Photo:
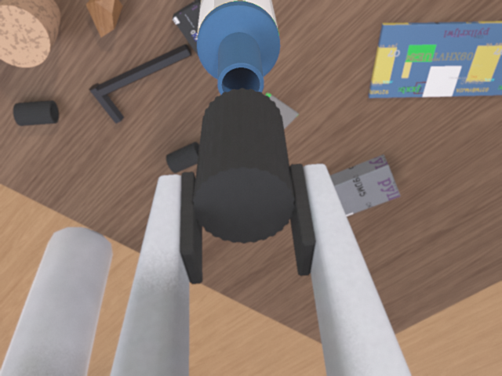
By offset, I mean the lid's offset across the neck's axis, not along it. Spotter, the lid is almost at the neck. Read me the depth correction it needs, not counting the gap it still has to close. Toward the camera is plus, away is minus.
-2.0 mm
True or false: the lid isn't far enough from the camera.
True
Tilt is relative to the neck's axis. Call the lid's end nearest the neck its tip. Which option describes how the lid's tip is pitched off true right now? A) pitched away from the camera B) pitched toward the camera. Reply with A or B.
A
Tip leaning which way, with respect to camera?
Away from the camera.
